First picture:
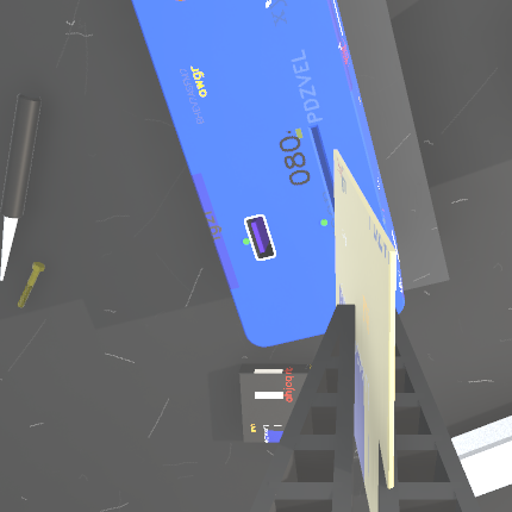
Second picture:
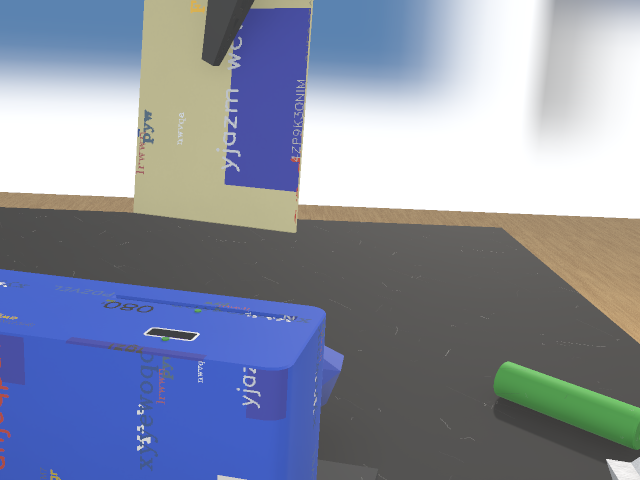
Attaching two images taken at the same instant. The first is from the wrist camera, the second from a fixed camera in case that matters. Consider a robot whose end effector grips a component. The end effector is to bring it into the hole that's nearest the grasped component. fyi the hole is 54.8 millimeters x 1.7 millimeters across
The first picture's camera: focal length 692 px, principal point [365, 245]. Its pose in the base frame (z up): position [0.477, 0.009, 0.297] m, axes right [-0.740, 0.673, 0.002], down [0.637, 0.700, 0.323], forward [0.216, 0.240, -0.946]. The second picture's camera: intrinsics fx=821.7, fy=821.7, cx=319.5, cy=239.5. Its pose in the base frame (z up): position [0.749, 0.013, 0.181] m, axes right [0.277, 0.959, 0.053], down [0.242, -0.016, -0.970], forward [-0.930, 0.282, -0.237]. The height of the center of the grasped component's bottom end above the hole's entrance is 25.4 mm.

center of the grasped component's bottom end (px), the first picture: [336, 253]
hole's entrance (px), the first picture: [338, 218]
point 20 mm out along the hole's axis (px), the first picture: [335, 240]
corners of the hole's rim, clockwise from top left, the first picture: [311, 130], [316, 129], [363, 299], [358, 301]
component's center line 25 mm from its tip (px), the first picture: [346, 286]
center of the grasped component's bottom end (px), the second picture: [210, 222]
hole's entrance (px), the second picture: [203, 307]
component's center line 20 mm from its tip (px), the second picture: [215, 151]
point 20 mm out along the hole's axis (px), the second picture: [204, 240]
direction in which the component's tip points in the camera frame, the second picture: [-0.08, 0.99, 0.11]
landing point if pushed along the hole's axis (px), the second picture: [208, 307]
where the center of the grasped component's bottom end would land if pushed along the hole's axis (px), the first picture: [340, 224]
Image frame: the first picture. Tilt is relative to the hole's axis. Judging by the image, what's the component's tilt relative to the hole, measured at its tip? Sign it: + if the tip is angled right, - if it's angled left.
-6.9°
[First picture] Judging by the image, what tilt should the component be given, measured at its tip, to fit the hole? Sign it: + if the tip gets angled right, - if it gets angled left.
6.9°
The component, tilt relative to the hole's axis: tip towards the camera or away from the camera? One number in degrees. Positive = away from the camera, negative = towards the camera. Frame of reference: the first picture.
3.0
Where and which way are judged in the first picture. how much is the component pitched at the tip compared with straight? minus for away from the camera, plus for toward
-3.0°
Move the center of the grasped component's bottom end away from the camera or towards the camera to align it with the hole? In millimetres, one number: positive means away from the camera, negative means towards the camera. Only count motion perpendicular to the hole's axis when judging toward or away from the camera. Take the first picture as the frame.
-1.7
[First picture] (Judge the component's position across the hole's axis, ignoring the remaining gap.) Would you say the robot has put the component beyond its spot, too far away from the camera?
Yes
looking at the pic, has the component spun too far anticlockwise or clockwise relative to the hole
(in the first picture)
clockwise
